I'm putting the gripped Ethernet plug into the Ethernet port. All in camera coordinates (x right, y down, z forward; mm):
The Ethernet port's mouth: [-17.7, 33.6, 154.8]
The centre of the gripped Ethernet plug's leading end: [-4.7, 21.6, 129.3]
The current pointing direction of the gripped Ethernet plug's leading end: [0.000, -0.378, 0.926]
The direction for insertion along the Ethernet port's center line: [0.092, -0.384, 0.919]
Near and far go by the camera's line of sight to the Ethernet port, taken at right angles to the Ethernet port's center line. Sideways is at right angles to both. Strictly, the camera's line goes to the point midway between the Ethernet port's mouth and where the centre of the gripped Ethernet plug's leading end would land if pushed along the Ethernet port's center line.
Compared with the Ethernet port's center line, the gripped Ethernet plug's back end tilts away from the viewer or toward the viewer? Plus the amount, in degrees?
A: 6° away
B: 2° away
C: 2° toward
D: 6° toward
C
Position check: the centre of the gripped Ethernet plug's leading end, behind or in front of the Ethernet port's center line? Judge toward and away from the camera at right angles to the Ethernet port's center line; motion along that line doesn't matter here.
In front
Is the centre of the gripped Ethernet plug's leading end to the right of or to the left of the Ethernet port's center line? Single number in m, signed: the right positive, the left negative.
0.0086
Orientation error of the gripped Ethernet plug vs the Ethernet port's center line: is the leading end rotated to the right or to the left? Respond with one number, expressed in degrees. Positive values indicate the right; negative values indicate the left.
-5
